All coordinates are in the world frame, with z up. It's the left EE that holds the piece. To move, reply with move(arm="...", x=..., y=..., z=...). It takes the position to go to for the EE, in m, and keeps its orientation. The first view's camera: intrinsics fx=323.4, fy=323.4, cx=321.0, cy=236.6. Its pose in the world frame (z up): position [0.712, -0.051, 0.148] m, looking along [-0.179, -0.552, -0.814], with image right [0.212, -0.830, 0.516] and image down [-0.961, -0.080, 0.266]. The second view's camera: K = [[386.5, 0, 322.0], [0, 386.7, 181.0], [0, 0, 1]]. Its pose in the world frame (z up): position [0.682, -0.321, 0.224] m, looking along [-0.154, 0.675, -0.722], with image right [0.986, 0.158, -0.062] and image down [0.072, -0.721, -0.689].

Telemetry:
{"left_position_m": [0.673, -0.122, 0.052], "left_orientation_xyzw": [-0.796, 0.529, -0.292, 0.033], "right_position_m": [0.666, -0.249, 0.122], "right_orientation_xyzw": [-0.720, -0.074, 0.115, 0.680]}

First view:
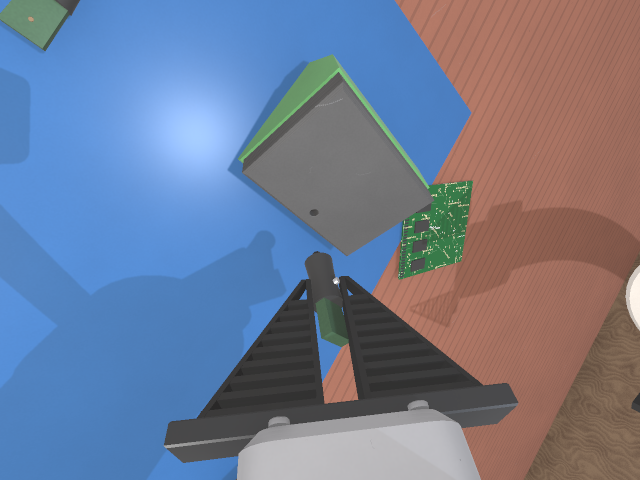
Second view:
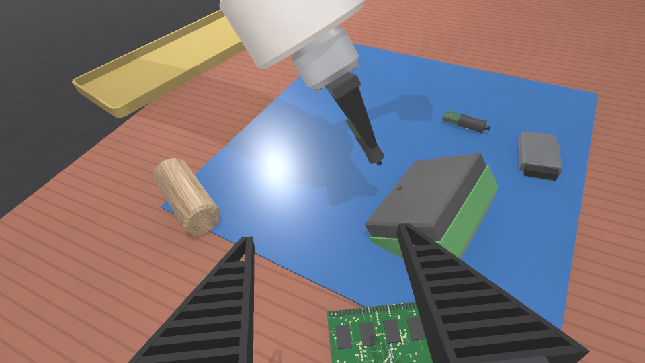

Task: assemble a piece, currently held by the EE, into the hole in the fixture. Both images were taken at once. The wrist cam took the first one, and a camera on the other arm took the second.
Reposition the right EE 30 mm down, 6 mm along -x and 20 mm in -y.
move(arm="right", x=0.660, y=-0.269, z=0.092)
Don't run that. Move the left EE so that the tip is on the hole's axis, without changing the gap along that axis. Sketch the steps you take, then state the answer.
Now at [0.673, -0.122, 0.052]
Move by [0.003, 0.001, 0.002]
x: 0.673 + 0.003 = 0.676
y: -0.122 + 0.001 = -0.121
z: 0.052 + 0.002 = 0.054
Answer: move(arm="left", x=0.676, y=-0.121, z=0.054)
